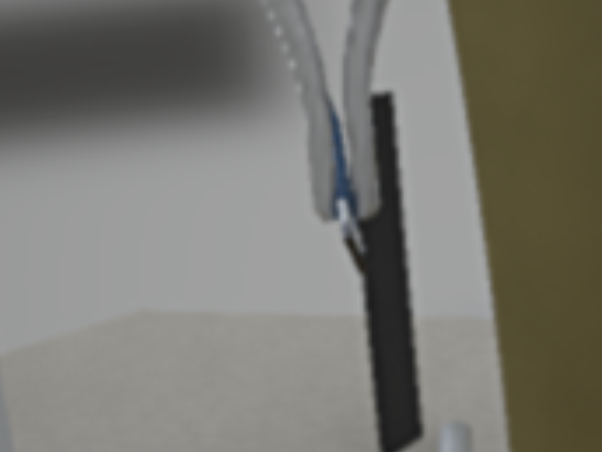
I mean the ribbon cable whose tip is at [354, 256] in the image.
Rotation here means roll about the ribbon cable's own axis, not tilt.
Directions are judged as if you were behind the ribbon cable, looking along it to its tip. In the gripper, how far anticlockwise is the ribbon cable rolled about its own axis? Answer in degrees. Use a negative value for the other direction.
-17
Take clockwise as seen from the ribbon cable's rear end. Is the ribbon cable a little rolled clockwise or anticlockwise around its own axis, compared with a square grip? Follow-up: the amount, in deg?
17 deg clockwise
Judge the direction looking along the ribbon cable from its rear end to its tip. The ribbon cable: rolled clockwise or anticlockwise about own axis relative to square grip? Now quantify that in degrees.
17 deg clockwise
